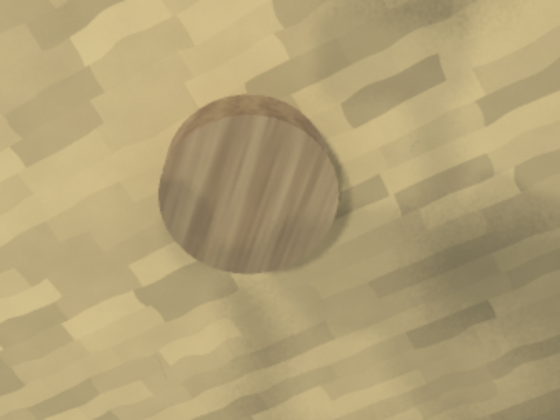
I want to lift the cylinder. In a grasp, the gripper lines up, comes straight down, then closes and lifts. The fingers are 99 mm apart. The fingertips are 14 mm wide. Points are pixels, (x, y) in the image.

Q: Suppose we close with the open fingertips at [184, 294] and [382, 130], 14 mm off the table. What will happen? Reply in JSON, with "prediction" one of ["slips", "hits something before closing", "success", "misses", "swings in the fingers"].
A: {"prediction": "success"}
